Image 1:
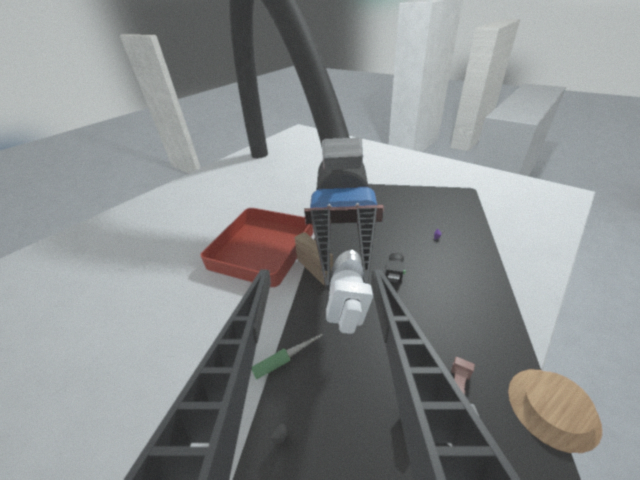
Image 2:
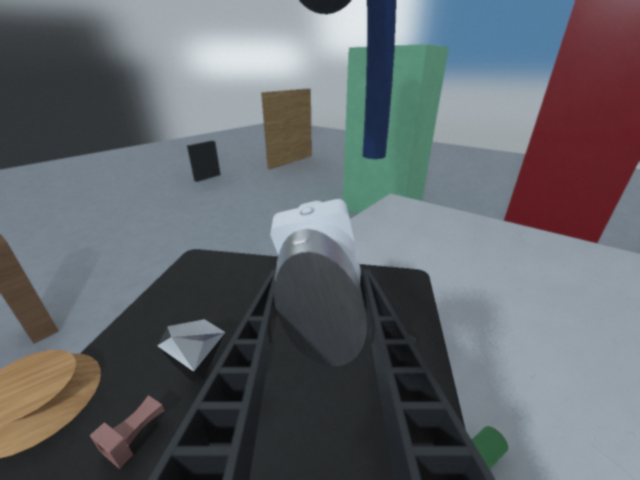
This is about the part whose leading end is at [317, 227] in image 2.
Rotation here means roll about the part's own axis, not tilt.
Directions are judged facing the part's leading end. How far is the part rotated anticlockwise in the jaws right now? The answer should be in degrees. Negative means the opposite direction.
-13.6
